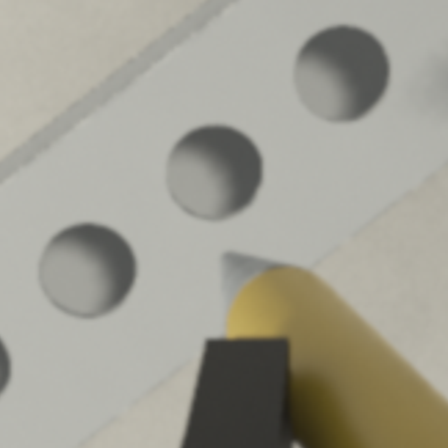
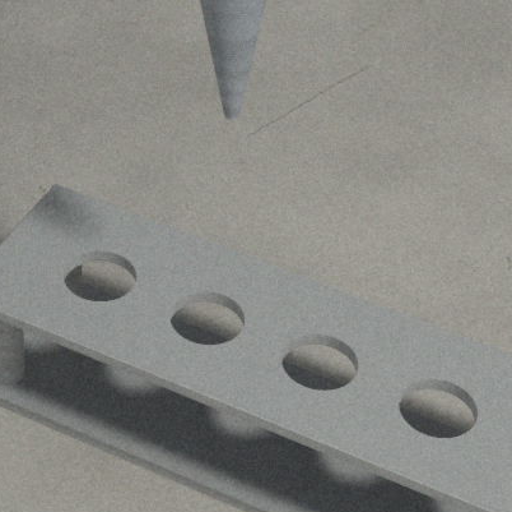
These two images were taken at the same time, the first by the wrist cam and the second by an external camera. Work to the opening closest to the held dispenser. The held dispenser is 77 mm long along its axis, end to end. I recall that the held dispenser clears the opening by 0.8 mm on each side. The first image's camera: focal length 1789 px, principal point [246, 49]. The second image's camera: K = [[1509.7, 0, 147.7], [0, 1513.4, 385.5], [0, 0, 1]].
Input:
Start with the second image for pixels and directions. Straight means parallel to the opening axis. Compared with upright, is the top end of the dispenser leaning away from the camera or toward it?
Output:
away
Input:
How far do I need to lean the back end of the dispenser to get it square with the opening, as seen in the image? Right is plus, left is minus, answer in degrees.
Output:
4°
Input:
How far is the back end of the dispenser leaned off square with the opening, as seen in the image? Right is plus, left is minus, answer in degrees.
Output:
-4°
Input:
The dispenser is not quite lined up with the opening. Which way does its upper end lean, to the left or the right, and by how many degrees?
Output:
To the left, 4°
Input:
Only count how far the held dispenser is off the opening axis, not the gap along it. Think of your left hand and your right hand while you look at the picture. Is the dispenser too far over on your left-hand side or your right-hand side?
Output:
It's too far over on the right-hand side.
